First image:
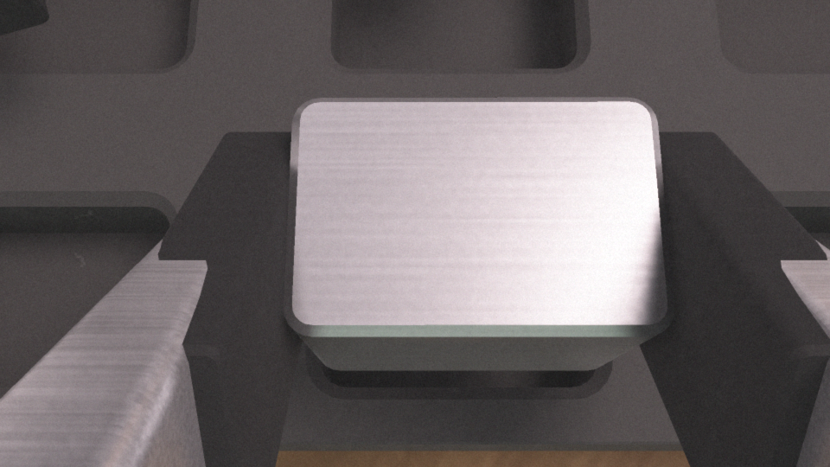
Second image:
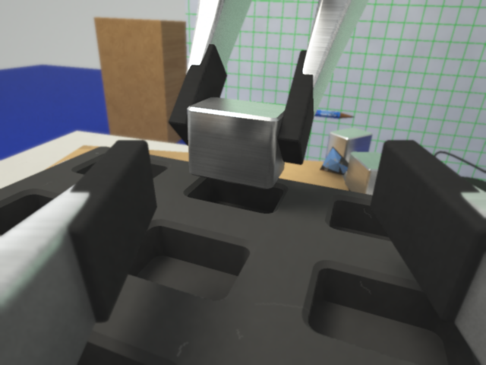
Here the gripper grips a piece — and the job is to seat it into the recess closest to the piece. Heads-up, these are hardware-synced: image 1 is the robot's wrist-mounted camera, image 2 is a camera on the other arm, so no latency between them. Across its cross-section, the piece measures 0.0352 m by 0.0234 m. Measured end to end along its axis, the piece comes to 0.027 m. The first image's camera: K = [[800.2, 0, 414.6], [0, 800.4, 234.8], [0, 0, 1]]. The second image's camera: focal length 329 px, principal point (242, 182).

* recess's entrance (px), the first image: (458, 291)
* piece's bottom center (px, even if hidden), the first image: (461, 277)
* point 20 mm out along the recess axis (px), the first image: (467, 253)
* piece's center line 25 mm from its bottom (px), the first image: (475, 216)
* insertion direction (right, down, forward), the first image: [0.00, 0.28, 0.96]
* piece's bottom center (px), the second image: (237, 171)
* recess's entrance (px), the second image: (237, 189)
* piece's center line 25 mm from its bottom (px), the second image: (240, 112)
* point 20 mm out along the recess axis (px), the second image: (238, 145)
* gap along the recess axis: 8.4 mm
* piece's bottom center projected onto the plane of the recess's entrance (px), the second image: (237, 189)
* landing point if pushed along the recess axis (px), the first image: (458, 291)
